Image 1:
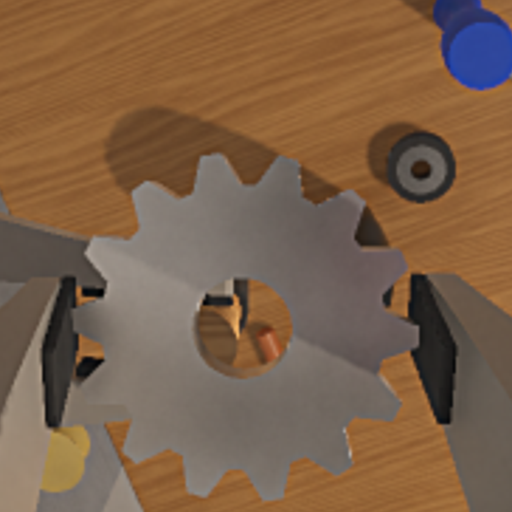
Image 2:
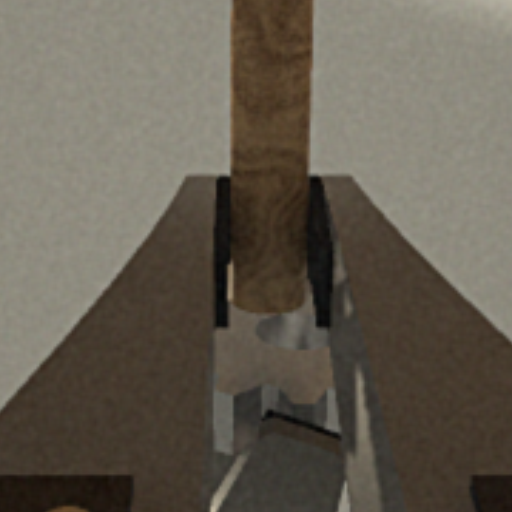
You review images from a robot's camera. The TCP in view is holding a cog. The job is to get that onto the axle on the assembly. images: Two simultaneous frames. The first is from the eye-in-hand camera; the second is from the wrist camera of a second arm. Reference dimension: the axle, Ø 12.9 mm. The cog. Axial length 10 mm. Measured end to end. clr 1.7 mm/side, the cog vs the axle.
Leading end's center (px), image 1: [245, 321]
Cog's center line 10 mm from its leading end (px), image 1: [241, 328]
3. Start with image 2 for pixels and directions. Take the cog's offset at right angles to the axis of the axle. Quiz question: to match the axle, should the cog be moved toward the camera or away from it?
Toward it
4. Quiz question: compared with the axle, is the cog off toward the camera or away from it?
Away from it
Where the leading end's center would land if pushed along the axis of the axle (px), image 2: [301, 280]
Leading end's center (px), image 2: [299, 330]
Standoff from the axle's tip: 10 mm
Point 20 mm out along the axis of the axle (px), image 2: [265, 404]
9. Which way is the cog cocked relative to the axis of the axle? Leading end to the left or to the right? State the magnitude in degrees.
0°
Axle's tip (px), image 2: [267, 298]
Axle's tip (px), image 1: [201, 345]
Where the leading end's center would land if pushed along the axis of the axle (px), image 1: [245, 315]
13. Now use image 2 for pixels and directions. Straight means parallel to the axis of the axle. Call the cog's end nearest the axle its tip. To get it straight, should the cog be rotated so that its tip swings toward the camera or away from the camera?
Toward the camera
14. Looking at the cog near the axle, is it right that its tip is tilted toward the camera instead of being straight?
No
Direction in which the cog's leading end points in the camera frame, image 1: [0.08, -0.05, 1.00]
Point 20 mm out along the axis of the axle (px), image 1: [196, 362]
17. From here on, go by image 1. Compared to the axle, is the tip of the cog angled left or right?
Right.
